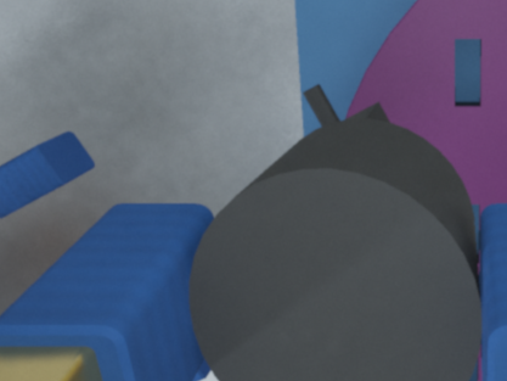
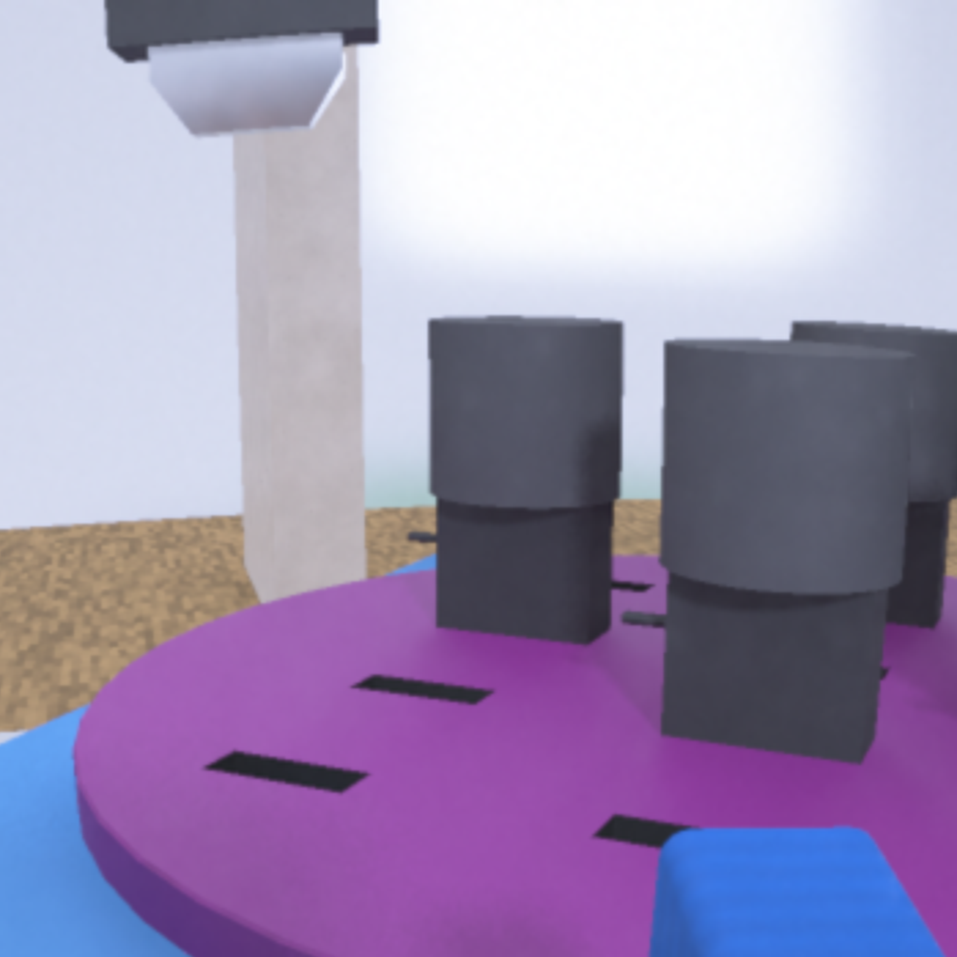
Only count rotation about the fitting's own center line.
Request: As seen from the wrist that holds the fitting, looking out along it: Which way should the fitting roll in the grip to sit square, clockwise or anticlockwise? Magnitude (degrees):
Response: clockwise, 27°
